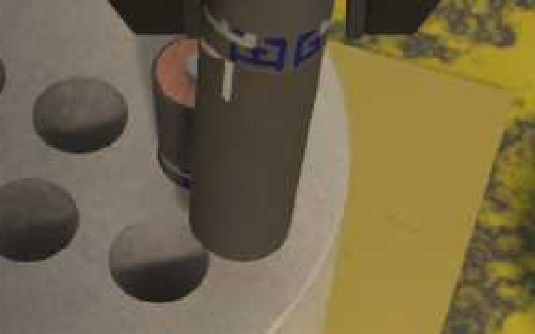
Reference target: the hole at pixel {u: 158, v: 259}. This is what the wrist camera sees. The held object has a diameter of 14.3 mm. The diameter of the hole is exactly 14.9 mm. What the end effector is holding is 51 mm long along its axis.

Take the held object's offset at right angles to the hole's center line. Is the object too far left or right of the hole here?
right

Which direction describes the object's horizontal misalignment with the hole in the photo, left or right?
Right

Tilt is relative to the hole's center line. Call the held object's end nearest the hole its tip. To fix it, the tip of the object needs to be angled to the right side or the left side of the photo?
It needs to be angled to the right side.

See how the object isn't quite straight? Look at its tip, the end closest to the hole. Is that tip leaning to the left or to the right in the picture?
Left

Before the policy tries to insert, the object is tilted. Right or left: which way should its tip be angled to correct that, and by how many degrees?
Right, 4 degrees

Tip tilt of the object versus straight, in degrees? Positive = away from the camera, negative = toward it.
-3°

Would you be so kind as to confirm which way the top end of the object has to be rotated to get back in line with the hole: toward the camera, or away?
Toward
